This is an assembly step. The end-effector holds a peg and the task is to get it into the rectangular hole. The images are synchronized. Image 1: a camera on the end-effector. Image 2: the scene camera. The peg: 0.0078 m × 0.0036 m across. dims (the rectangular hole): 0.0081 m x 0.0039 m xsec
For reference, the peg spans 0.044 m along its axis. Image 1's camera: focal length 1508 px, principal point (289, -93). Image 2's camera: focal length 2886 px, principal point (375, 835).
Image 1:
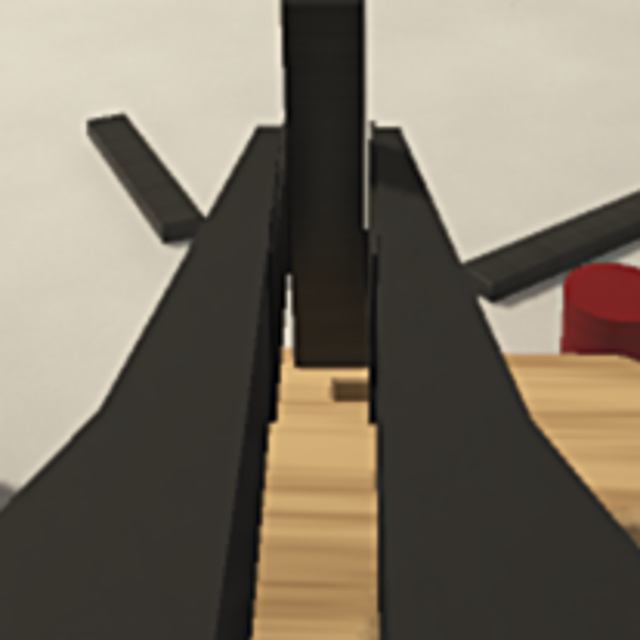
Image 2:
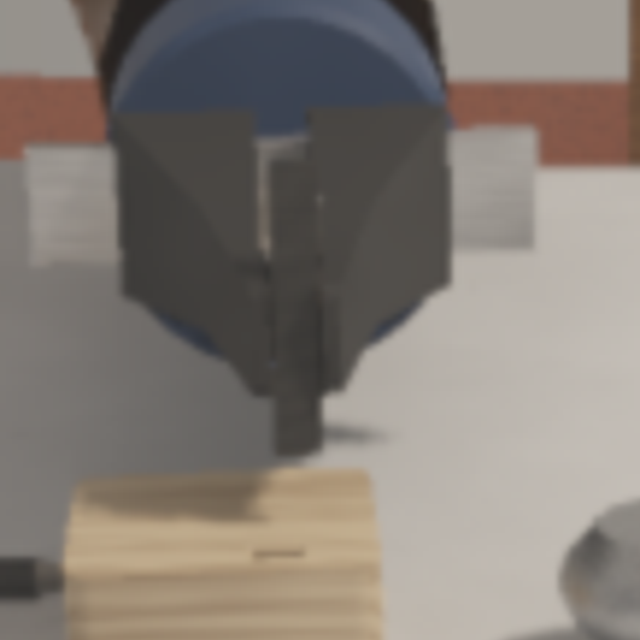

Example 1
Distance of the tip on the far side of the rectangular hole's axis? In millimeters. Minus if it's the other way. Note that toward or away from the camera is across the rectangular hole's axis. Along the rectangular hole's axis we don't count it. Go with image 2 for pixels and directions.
11.7
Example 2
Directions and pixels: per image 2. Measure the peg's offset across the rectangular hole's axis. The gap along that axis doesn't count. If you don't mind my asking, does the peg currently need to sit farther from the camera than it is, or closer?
closer
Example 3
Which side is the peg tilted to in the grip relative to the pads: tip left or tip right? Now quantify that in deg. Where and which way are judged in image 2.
Left, 1°
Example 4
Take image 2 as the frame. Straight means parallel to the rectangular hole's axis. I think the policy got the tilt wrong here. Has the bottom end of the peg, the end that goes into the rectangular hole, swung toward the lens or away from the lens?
toward
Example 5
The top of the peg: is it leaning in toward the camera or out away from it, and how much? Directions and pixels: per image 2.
Out away from the camera, 10 degrees
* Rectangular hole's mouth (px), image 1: (368, 389)
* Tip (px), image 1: (330, 358)
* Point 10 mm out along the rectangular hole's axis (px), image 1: (369, 313)
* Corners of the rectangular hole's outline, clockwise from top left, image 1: (333, 378), (403, 380), (404, 400), (333, 399)
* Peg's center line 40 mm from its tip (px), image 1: (323, 33)
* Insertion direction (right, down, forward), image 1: [0.01, 0.95, 0.30]
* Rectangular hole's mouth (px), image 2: (276, 552)
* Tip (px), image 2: (298, 453)
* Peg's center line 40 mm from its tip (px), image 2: (292, 191)
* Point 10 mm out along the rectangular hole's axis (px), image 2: (273, 490)
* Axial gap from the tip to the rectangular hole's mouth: 12.0 mm
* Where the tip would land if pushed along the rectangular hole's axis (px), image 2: (301, 526)
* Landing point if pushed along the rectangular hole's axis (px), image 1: (330, 454)
